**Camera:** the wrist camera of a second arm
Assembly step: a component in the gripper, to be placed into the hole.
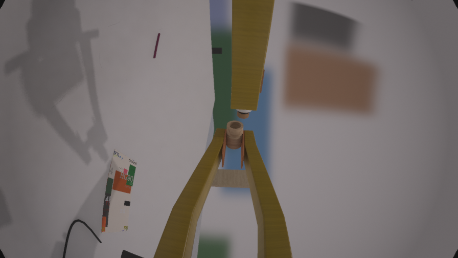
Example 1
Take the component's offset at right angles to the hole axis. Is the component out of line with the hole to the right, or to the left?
right
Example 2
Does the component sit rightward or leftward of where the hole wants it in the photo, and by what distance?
Rightward, 6 mm
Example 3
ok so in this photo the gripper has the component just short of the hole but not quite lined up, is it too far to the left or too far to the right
too far to the right
